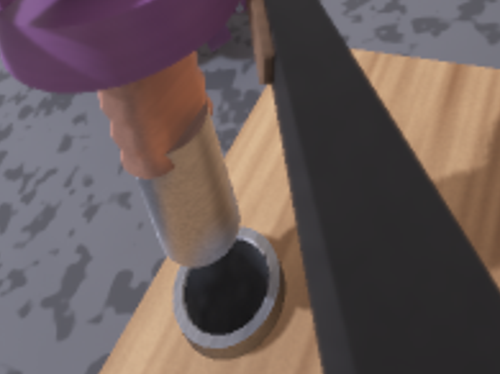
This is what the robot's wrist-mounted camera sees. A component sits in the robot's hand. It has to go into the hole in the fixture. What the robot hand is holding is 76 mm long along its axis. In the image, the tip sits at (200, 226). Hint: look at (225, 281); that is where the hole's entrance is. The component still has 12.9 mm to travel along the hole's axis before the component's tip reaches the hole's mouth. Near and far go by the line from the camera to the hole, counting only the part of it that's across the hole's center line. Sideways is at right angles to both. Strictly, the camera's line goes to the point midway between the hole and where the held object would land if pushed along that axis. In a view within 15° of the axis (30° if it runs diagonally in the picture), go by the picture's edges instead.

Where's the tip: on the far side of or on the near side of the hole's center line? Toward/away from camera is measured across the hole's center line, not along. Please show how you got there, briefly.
Tip at (200, 226), hole at (225, 281)
Gap along the axis ≈ 12.9 mm
Pushed straight in, it lands at (224, 273)
Its miss has a component of 7.5 px to the far side
Scale that way ≈ 4.85 px/mm
Offset = 7.5 / 4.85 = 1.5 mm
Answer: far side
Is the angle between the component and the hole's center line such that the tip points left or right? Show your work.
Tip at (200, 226)
50 mm back along its center line: (125, 4)
If it were straight, that would be at (89, 15)
The difference has a component of 36.3 px right
At about 6.35 px/mm, that's 36.3 / 6.35 = 5.7 mm
Its upper end leans asin(5.7 / 50) = 7° that way, so its tip points left
Answer: left
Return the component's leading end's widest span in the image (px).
84
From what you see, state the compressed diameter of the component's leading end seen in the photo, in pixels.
70
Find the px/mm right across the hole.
5.6
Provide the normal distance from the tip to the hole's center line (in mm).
1.7
